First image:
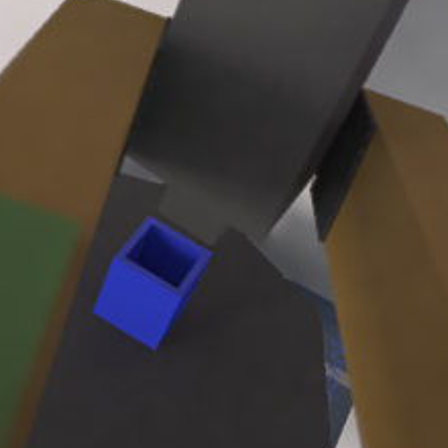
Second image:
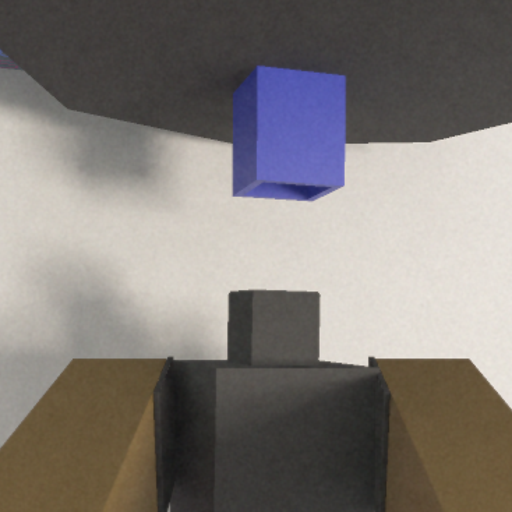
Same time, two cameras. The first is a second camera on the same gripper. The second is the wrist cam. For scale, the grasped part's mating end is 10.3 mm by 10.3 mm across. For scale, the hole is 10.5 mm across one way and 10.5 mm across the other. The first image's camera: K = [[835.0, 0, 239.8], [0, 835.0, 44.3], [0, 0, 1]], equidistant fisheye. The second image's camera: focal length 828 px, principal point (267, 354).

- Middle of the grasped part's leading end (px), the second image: (273, 291)
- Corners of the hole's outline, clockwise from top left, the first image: (152, 223), (202, 253), (177, 289), (124, 257)
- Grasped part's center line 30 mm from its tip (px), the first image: (270, 64)
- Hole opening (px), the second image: (286, 191)
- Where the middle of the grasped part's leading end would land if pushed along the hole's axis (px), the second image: (274, 186)
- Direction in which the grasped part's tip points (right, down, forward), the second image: [0.02, -1.00, -0.04]
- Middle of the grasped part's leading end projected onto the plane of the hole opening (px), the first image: (171, 273)
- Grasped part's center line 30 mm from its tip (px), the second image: (269, 495)

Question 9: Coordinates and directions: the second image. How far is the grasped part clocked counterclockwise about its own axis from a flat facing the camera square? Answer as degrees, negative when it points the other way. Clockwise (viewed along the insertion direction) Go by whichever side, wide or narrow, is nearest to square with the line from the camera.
-22
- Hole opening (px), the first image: (164, 255)
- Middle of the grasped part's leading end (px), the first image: (199, 214)
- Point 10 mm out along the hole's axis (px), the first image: (181, 217)

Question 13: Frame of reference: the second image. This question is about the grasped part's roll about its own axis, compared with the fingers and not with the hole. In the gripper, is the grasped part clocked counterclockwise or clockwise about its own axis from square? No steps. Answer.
Clockwise
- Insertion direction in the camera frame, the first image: [-0.34, 0.79, 0.51]
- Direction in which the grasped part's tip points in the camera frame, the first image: [-0.36, 0.81, 0.47]
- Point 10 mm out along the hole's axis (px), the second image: (286, 258)

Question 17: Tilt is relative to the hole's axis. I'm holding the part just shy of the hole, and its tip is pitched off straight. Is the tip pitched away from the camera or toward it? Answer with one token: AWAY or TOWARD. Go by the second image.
TOWARD

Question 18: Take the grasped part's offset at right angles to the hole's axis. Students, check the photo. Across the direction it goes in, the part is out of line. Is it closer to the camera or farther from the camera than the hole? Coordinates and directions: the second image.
Closer

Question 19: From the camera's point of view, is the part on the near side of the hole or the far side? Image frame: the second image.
The near side.

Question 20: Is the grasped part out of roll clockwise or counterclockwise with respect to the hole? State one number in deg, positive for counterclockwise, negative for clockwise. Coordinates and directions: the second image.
-5
